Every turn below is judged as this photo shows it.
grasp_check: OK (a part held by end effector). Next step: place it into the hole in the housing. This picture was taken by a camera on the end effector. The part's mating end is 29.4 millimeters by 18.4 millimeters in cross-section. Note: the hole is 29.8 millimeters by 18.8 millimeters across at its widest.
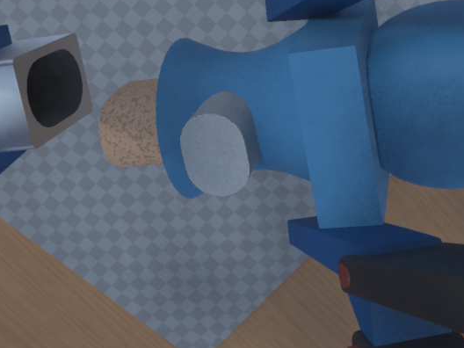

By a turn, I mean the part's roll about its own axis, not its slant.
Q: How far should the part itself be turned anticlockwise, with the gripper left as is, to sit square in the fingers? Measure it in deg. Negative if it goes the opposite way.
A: -20
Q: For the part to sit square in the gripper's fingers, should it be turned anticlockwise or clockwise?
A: Clockwise
